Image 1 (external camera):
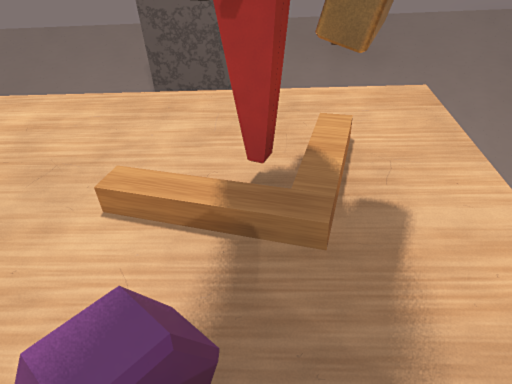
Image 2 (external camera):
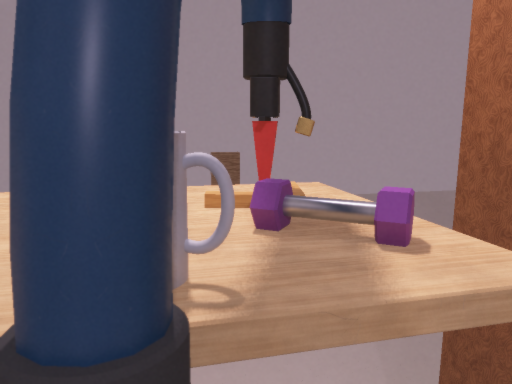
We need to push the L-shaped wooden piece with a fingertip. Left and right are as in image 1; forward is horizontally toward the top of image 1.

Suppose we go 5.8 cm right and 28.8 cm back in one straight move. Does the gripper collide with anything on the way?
Yes.
